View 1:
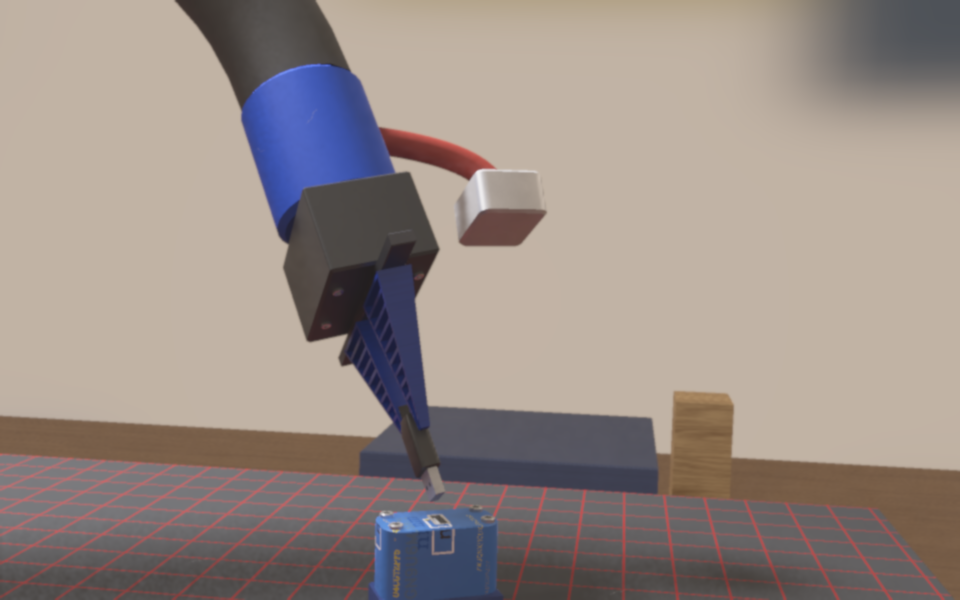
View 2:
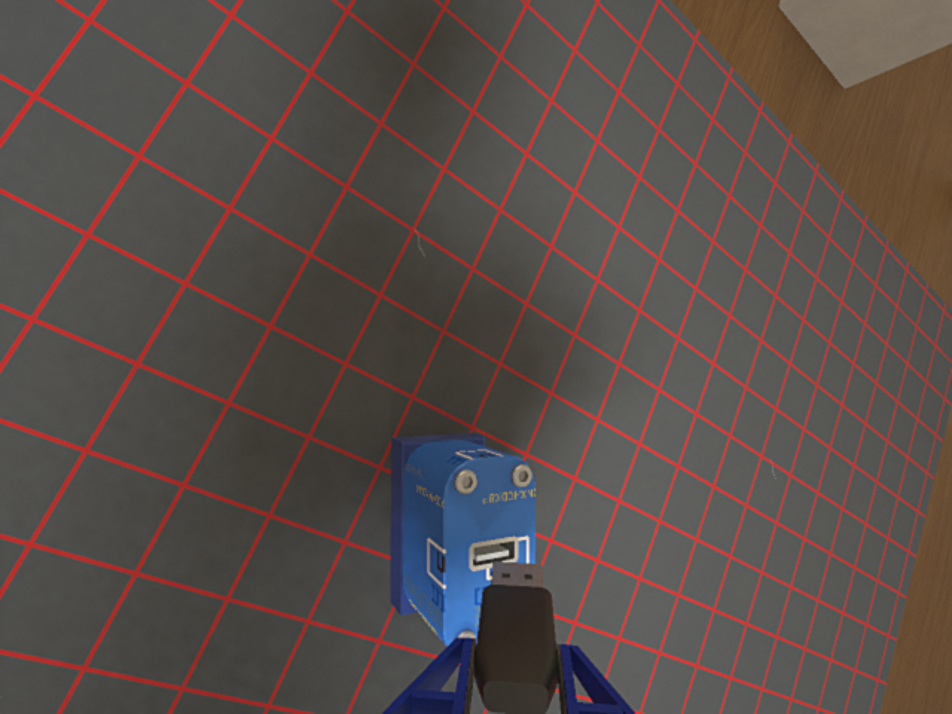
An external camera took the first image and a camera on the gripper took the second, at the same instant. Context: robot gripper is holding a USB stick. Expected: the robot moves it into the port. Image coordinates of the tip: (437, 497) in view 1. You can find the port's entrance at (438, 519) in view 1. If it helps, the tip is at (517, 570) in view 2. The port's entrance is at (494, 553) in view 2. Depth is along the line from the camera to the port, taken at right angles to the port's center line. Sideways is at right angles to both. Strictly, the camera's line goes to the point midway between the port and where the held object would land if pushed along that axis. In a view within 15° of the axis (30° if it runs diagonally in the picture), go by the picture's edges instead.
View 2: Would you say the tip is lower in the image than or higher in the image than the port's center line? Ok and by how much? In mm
0 mm
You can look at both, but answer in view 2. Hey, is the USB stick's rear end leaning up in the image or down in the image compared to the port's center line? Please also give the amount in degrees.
down, 28.7°
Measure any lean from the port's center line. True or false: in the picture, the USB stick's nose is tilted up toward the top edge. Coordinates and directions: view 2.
True
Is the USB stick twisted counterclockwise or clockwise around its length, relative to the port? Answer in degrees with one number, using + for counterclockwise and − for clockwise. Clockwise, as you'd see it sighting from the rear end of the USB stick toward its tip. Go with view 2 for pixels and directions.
+2.9
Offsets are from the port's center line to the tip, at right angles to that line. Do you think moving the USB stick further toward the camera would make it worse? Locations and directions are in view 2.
No
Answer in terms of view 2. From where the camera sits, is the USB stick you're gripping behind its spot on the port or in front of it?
Behind
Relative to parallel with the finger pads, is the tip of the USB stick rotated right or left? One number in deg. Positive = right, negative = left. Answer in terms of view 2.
0.0
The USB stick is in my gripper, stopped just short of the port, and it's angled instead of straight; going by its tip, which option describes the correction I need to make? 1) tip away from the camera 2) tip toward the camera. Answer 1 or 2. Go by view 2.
2
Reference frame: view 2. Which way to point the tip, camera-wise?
Toward the camera.
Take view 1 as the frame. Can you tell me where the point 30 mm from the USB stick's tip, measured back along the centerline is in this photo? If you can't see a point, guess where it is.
(415, 433)
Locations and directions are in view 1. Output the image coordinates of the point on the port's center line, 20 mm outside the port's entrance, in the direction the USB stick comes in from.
(439, 473)
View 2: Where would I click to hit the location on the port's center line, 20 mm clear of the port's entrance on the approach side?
(537, 582)
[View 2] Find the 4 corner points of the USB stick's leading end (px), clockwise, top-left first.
(492, 560), (542, 563), (541, 579), (492, 577)
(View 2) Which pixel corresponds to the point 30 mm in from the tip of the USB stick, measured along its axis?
(515, 664)
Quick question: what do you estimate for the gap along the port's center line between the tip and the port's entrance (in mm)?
10 mm
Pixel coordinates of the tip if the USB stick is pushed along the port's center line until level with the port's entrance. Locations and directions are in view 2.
(497, 556)
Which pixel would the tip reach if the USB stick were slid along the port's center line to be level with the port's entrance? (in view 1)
(437, 520)
